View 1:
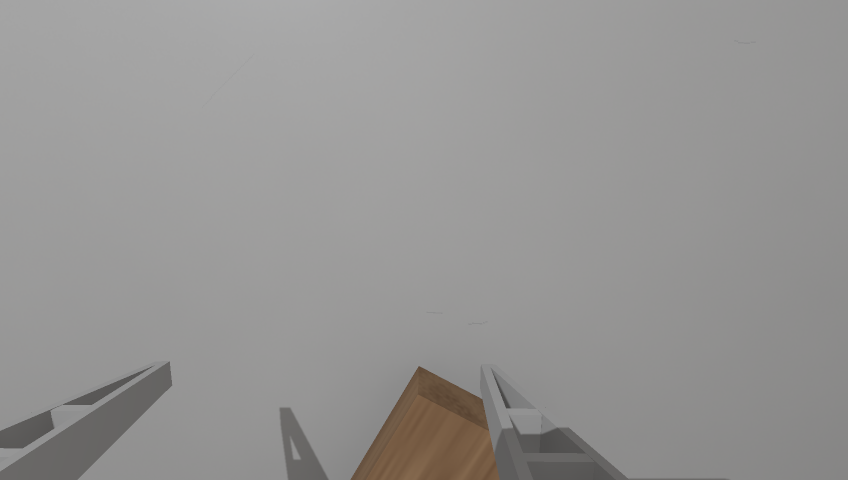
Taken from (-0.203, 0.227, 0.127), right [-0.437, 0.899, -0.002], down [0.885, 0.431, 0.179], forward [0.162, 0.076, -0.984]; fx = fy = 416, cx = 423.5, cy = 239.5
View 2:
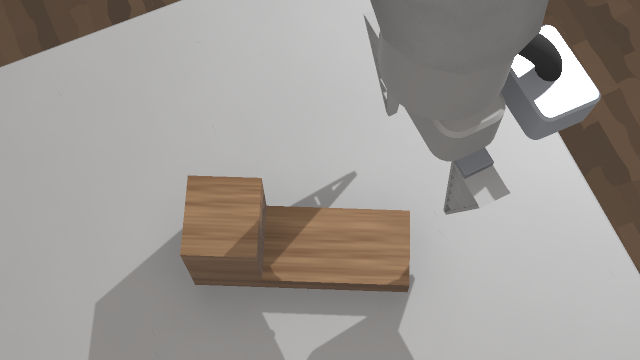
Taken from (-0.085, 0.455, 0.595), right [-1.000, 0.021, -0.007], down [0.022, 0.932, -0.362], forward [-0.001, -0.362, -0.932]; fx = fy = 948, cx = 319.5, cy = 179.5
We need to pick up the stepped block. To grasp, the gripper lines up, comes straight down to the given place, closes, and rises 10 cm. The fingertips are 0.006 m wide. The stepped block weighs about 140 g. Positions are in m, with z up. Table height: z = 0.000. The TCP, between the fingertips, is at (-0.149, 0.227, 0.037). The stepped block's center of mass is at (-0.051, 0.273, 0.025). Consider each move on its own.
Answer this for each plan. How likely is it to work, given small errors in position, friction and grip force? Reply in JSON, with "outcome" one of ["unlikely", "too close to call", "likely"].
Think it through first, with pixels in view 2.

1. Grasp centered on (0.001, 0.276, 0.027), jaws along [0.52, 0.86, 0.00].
Open fingertips: (151, 292) and (214, 197)
Their height above the table: 0.027 m
Way in: a finger hits the stepped block at (211, 176).
Answer: {"outcome": "unlikely"}

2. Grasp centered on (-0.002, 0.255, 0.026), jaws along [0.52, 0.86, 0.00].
Open fingertips: (157, 261) and (218, 168)
Their height above the table: 0.026 m
Way in: clear.
The fingers overlap it by 0.041 m from their tips.
They meet a corner or a slope.
That's too steep for friction to hold.
Answer: {"outcome": "unlikely"}
